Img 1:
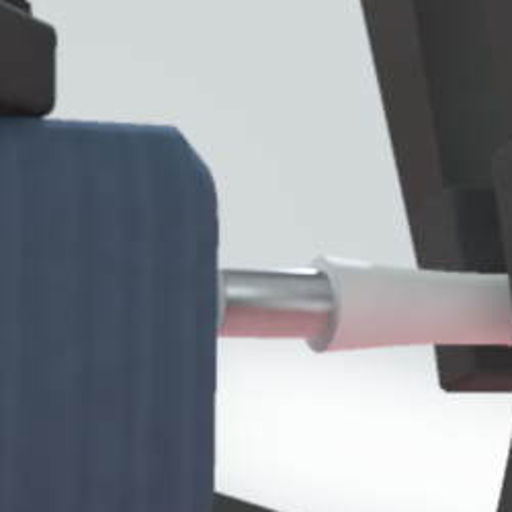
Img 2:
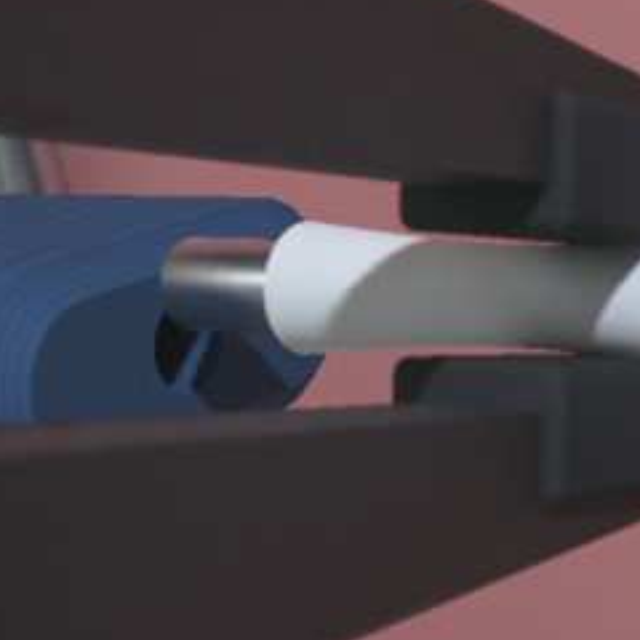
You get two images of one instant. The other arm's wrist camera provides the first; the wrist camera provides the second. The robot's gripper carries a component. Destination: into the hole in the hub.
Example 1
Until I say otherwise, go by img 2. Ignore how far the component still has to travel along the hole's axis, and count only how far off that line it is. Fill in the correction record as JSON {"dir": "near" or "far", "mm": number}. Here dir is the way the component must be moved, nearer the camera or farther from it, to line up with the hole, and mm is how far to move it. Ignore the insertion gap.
{"dir": "far", "mm": 4.1}
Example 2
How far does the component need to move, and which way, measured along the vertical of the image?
3.9 mm toward the bottom
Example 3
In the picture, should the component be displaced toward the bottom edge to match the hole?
Yes
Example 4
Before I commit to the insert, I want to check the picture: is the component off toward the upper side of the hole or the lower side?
It's off toward the upper side in the picture.
